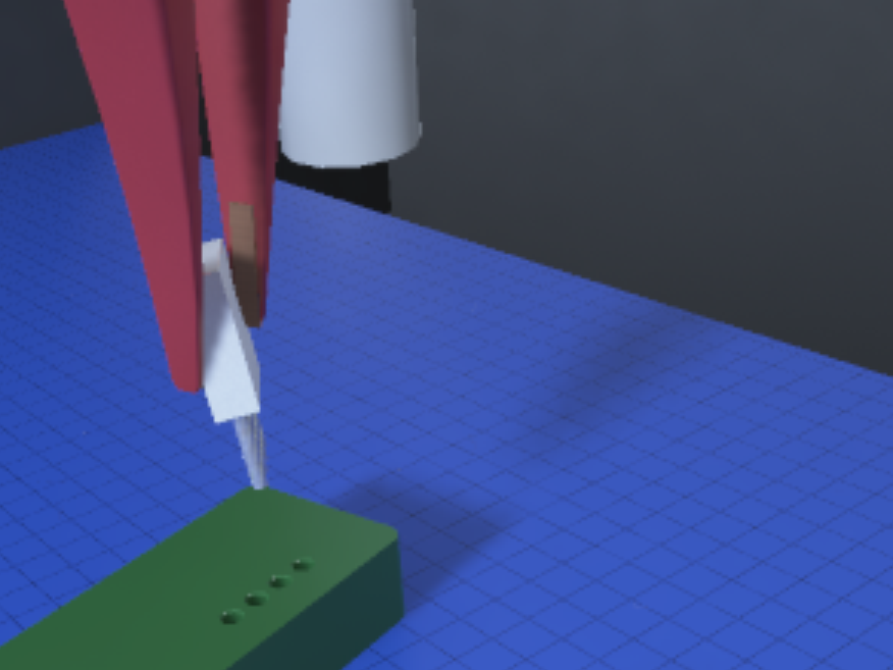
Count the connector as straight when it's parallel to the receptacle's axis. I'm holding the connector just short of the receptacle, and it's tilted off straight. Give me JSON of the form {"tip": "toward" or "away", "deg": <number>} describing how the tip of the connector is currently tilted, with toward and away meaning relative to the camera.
{"tip": "toward", "deg": 9}
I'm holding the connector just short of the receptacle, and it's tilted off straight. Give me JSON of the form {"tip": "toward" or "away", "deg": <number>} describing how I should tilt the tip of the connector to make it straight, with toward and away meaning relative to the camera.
{"tip": "away", "deg": 9}
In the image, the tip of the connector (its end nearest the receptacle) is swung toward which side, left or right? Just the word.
right
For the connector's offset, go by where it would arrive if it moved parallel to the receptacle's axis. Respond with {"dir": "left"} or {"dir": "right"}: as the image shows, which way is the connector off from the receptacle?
{"dir": "right"}
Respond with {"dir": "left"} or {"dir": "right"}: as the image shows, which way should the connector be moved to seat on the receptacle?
{"dir": "left"}
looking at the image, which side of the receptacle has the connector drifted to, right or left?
right
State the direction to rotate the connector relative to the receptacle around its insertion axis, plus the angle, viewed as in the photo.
clockwise, 44°
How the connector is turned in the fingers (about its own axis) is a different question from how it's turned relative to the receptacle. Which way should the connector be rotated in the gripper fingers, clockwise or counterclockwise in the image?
Clockwise
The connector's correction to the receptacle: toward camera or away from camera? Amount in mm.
Toward camera, 4.9 mm.
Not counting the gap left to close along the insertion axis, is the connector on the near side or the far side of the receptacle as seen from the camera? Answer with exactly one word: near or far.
far
